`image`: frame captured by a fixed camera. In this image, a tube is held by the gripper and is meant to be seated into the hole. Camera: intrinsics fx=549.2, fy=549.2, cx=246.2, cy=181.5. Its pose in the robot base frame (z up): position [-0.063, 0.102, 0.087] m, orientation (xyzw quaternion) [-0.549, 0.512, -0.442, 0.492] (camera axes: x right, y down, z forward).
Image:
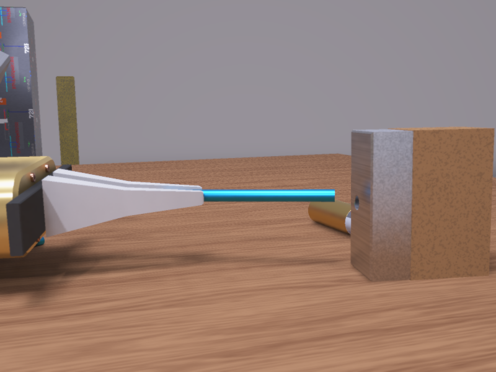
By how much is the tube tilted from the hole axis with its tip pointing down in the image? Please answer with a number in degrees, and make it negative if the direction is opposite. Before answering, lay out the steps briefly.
Tip at x=334, y=195
50 mm back along its center line: x=244, y=195
If it were straight, that would be at x=243, y=199
The difference has a component of 3.9 px up in the image
At about 1.83 px/mm, that's 3.9 / 1.83 = 2.1 mm
Its back end leans asin(2.1 / 50) = 2° that way, so its tip points down in the image
Answer: +2
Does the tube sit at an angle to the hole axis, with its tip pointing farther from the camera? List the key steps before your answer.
If it were straight, the tube would be seen about 73° from end-on
It's seen about 91° from end-on
Its back end leans 91 - 73 = 18° farther from the camera, so its tip points closer to the camera
Answer: no
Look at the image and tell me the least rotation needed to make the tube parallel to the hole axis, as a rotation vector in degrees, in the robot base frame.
[0, 0, 18]
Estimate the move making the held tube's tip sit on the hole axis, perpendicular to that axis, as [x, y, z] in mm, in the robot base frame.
[-7.4, -1.7, -3.0]
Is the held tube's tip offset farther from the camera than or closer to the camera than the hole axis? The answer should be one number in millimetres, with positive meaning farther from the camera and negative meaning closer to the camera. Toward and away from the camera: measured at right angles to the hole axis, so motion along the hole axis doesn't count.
+7.0
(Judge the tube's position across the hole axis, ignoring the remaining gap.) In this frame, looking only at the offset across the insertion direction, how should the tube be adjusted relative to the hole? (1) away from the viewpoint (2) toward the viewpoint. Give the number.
2
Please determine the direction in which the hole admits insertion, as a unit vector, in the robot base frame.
[0.22, -0.98, 0.00]
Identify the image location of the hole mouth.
x=356, y=202
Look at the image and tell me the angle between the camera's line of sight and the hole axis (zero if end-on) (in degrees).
71
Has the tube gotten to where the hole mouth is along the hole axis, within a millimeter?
no
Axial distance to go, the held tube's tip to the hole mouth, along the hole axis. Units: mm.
9.8 mm
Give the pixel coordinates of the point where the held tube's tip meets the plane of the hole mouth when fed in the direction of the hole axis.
x=352, y=194
